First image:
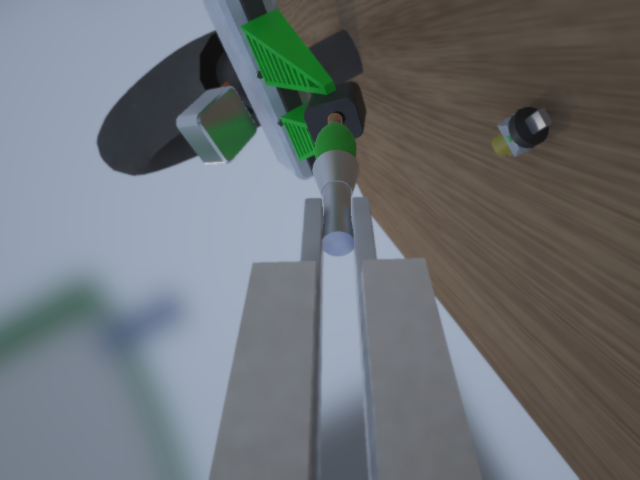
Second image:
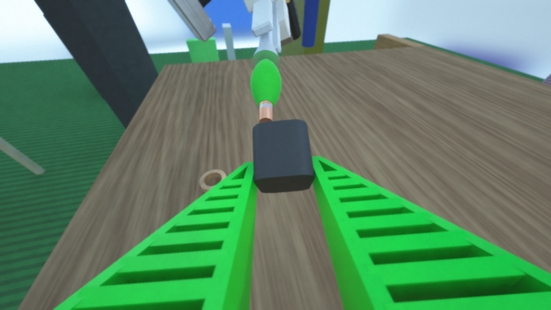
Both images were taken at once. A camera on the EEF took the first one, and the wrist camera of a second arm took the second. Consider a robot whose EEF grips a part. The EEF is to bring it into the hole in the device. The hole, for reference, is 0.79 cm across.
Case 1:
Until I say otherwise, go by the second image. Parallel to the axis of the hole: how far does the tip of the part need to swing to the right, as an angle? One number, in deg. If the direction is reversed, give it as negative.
2
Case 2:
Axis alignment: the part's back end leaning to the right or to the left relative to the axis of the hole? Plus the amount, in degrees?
2° right
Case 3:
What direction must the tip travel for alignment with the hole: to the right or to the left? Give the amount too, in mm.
4.5 mm right
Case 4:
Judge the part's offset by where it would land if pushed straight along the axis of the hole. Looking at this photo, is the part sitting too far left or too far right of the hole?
It's sitting too far left.
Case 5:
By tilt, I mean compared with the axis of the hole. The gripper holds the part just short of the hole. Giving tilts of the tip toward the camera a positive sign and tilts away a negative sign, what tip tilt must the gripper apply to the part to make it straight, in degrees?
-7°
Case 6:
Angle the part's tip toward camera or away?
away
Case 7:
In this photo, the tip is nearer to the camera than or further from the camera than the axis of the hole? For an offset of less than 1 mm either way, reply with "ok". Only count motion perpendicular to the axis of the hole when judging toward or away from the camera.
Further
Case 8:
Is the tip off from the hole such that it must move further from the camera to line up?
No
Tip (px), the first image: [334, 119]
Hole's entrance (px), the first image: [338, 118]
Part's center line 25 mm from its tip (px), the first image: [335, 145]
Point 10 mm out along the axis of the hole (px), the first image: [335, 127]
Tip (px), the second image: [265, 122]
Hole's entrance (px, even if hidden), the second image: [276, 140]
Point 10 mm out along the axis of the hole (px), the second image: [275, 121]
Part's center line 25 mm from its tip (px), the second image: [265, 87]
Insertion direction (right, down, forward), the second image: [0.07, 0.93, -0.36]
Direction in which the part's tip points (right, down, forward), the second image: [0.03, 0.88, -0.48]
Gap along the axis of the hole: 11.1 mm
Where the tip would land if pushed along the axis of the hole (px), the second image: [266, 142]
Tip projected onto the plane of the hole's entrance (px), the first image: [337, 109]
